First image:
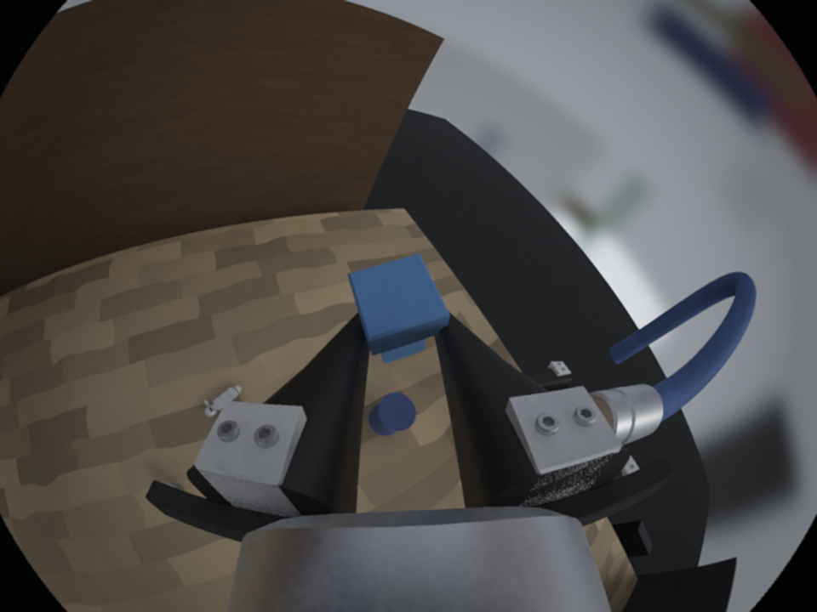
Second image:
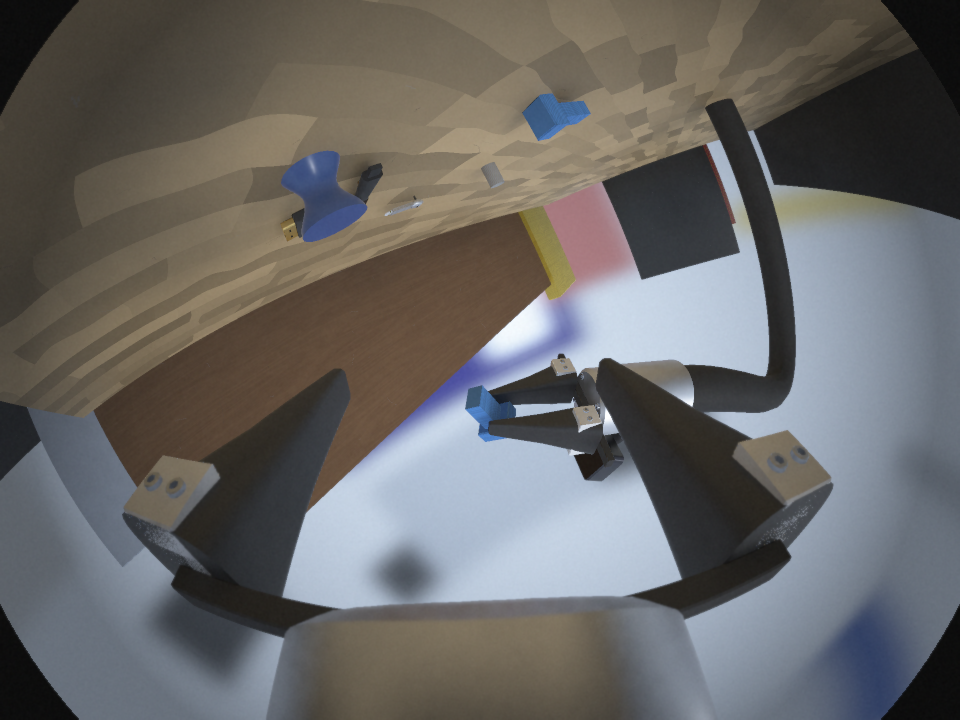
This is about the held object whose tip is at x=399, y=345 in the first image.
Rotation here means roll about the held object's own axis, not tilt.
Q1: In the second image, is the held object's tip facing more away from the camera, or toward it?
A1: Toward
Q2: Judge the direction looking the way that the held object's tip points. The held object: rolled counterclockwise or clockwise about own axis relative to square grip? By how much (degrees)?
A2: 17 deg counterclockwise
